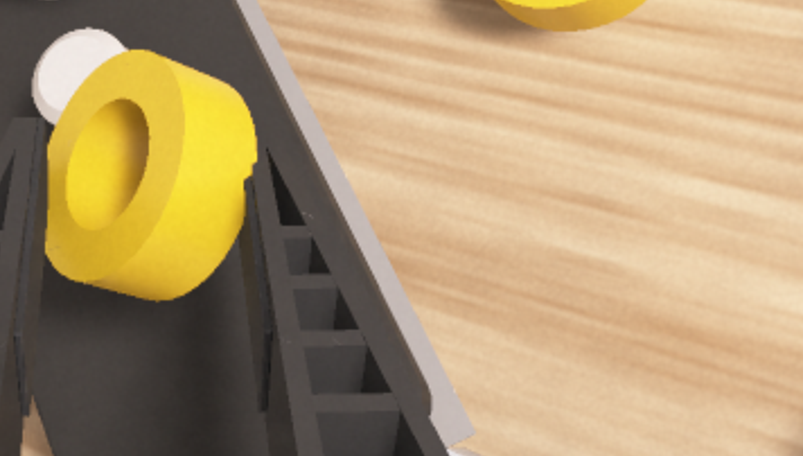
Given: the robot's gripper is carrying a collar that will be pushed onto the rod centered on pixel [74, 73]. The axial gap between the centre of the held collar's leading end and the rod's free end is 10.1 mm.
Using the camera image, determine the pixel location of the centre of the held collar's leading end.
[178, 188]
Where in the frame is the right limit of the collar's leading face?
[258, 155]
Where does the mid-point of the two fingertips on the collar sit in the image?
[141, 154]
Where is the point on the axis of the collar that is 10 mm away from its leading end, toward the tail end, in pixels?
[117, 167]
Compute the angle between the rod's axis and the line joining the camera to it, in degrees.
33.7 deg
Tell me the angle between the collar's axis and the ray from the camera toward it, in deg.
53.2 deg
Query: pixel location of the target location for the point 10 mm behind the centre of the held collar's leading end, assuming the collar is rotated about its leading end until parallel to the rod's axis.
[149, 165]
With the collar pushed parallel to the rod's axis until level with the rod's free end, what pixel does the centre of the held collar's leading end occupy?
[204, 208]
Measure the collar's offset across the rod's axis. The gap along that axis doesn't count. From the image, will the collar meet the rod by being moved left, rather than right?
Yes
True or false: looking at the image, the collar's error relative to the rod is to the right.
True
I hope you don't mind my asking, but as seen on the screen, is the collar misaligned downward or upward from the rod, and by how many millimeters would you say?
Downward, 22.9 mm
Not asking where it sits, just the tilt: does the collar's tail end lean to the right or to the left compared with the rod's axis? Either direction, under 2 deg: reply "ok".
Left
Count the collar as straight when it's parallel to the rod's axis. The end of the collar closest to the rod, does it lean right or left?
It leans right.
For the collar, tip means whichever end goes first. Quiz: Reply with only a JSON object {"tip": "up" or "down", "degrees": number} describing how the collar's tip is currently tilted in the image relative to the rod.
{"tip": "down", "degrees": 4.2}
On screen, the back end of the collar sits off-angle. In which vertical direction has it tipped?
Up
